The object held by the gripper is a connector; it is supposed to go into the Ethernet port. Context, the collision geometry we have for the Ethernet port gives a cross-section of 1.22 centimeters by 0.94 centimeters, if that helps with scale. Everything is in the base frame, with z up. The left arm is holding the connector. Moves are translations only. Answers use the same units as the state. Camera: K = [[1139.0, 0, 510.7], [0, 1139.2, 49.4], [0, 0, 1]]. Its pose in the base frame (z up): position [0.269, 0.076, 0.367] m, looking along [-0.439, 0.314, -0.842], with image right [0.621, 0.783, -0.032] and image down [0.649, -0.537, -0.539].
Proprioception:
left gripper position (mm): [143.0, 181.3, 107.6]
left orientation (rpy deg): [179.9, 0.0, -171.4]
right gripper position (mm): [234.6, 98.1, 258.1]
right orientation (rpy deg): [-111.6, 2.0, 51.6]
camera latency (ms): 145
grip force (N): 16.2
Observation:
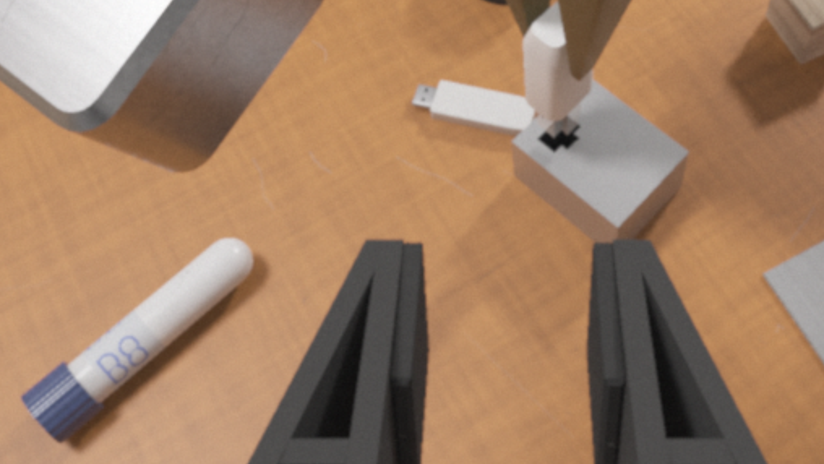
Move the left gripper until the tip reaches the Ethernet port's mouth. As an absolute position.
[143.1, 181.3, 98.8]
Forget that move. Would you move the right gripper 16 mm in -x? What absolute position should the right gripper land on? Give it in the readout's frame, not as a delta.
[218.6, 98.1, 258.1]
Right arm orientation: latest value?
[-111.6, 2.0, 51.6]
